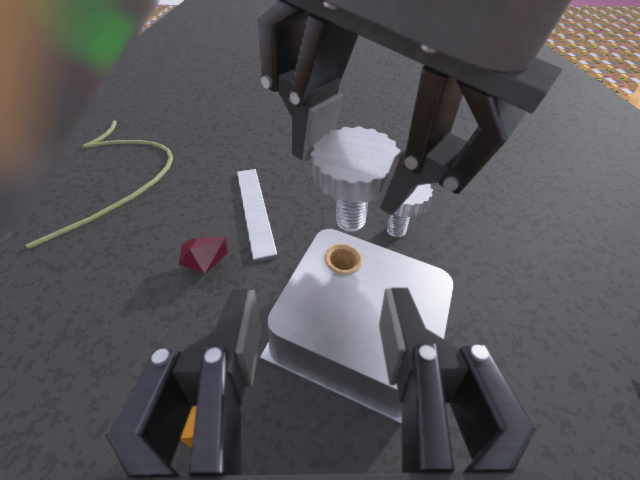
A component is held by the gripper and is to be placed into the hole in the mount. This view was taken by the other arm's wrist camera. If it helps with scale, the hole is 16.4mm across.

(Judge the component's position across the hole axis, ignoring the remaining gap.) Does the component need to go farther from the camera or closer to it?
Closer to the camera, by 1.7 mm.
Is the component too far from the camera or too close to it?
Too far from the camera, by 1.7 mm.
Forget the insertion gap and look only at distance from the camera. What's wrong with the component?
Too far from the camera.
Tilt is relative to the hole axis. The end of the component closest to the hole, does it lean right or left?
It leans right.
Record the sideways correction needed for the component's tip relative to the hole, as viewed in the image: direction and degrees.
Left, 6°
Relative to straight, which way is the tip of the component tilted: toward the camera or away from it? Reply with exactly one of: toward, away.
away
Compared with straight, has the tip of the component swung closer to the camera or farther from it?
farther
